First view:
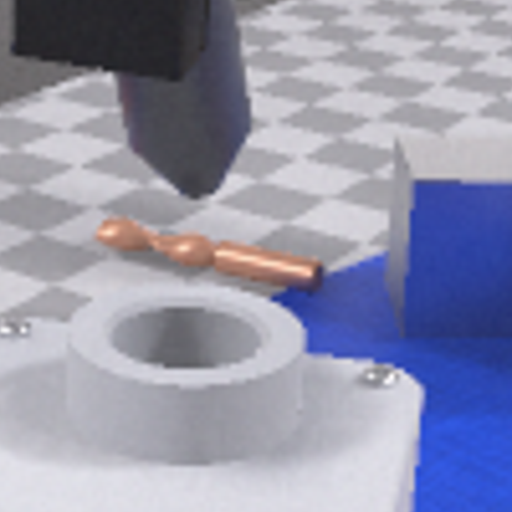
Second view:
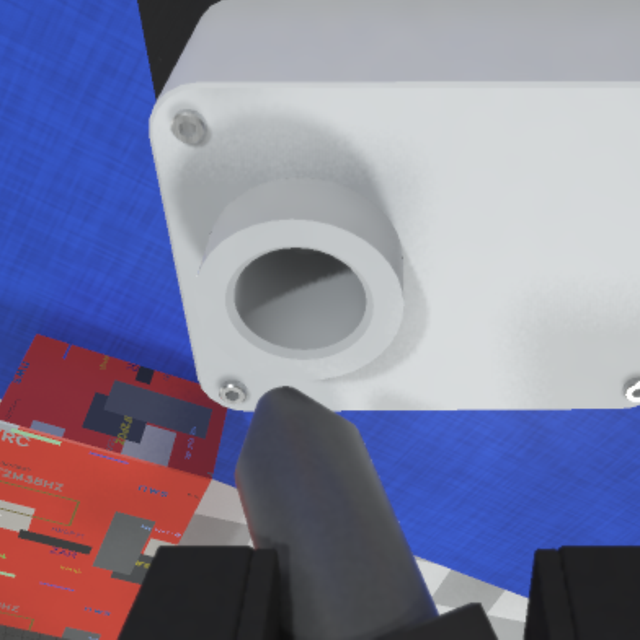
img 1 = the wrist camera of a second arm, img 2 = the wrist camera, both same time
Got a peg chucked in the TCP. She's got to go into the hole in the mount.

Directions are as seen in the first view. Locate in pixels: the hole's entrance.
[186, 331]
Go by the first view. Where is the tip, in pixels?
[199, 183]
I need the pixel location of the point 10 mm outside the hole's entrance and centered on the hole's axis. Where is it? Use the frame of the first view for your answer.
[189, 251]
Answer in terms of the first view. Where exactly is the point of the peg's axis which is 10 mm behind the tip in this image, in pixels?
[186, 113]
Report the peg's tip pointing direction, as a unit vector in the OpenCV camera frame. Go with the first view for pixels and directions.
[0.14, 0.84, 0.52]
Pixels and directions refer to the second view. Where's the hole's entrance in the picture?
[299, 305]
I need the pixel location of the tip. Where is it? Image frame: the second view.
[278, 402]
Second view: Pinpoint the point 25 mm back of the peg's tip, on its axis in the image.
[351, 603]
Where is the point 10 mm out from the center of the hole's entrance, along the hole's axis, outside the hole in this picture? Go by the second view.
[292, 358]
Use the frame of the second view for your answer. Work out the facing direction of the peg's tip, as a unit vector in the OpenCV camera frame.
[-0.37, -0.61, 0.70]
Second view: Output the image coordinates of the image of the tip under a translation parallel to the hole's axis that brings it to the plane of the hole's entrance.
[294, 301]
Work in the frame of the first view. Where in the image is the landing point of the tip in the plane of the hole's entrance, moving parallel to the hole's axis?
[194, 329]
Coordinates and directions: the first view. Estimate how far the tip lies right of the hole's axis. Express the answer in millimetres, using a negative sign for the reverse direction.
0.9
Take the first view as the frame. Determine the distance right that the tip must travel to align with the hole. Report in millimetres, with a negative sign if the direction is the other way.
-0.9
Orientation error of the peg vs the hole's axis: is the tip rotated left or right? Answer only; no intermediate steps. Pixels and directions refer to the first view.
right
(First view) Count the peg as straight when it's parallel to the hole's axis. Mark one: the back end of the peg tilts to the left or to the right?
left
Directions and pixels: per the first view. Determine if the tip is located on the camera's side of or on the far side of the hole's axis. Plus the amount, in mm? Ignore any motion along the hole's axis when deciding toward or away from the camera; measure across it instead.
far side, 0.5 mm
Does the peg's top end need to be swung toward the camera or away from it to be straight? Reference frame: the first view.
The top end needs to be swung away from the camera.
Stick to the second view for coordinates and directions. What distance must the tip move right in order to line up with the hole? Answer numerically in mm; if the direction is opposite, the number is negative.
0.8
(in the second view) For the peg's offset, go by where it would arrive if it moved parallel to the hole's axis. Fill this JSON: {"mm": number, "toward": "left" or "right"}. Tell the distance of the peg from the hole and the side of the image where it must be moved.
{"mm": 0.8, "toward": "right"}
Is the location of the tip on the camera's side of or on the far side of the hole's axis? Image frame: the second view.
camera's side
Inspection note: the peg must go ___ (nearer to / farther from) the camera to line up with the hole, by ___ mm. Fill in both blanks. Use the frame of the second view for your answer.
Farther from, 0.6 mm
